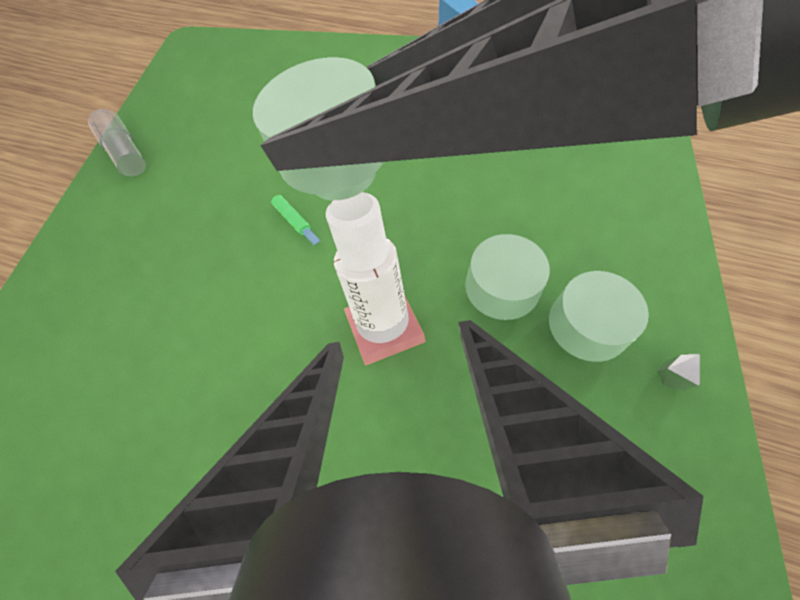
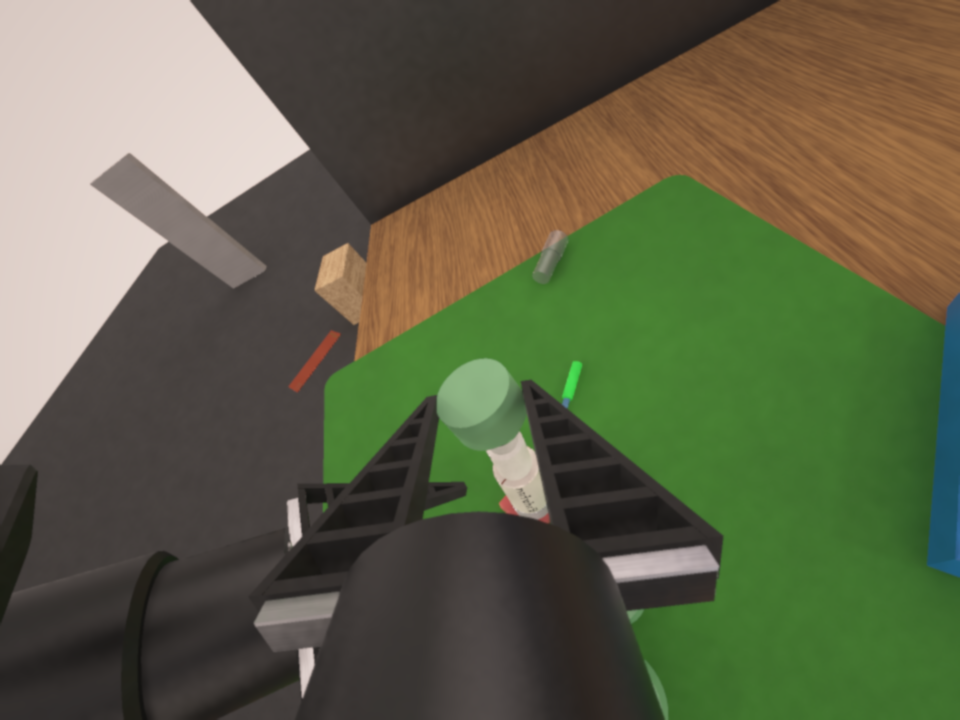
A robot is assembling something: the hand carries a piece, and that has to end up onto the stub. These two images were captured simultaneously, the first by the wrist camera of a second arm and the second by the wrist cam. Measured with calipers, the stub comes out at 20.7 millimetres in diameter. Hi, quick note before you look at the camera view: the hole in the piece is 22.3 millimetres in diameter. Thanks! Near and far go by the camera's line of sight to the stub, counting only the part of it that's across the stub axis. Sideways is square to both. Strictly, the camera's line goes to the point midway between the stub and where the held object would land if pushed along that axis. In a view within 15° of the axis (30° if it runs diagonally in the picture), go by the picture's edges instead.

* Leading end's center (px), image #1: [342, 174]
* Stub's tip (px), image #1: [351, 205]
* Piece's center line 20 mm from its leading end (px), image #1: [324, 128]
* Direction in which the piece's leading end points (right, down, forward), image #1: [0.16, 0.47, 0.87]
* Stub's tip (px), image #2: [502, 440]
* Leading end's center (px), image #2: [499, 425]
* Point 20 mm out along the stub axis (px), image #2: [492, 419]
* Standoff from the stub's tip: 12.6 mm
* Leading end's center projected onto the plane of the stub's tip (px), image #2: [505, 437]
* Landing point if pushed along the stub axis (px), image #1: [350, 202]
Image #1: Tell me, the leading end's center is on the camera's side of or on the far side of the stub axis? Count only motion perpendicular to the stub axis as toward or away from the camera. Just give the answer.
Far side
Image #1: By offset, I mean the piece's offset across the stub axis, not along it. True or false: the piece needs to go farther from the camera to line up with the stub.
False
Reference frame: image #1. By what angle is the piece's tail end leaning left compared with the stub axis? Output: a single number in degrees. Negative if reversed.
+4.7
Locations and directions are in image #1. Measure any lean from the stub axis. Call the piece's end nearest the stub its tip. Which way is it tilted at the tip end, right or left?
right
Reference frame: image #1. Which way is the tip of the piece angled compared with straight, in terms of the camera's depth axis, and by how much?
Away from the camera, 7.4°
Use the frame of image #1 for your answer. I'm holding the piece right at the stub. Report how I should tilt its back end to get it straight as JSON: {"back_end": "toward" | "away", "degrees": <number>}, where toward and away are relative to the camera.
{"back_end": "away", "degrees": 7.4}
